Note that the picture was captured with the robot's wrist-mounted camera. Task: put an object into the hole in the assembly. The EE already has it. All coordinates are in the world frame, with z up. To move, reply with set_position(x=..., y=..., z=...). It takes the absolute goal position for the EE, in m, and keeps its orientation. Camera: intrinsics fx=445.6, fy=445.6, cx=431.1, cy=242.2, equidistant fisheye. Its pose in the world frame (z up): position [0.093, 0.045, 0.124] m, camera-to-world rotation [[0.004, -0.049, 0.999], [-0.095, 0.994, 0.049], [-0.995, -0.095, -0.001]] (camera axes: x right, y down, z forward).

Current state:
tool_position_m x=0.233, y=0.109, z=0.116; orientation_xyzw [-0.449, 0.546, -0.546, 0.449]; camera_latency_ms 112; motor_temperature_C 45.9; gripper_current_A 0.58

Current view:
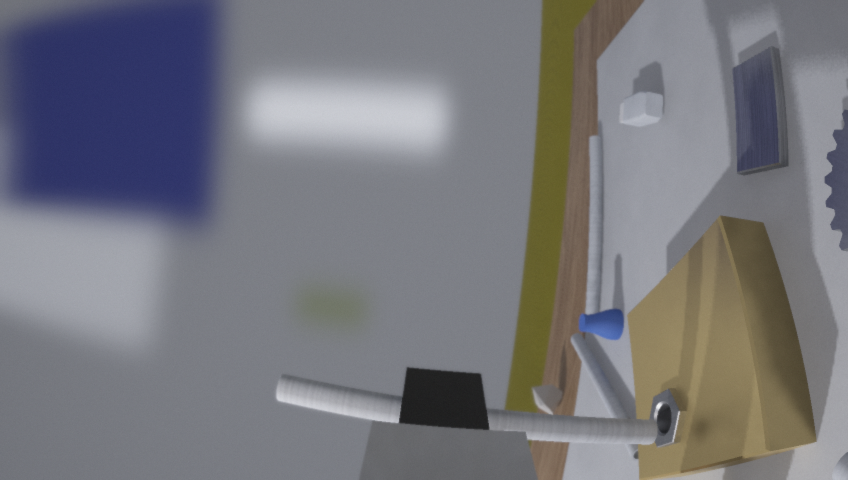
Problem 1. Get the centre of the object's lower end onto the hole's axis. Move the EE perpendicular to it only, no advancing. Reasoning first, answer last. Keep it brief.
Now at x=0.233, y=0.109, z=0.116
Move by x=0.007, y=-0.002, z=0.000
x: 0.233 + 0.007 = 0.240
y: 0.109 - 0.002 = 0.107
z: 0.116 + 0.000 = 0.116
Answer: set_position(x=0.240, y=0.107, z=0.116)
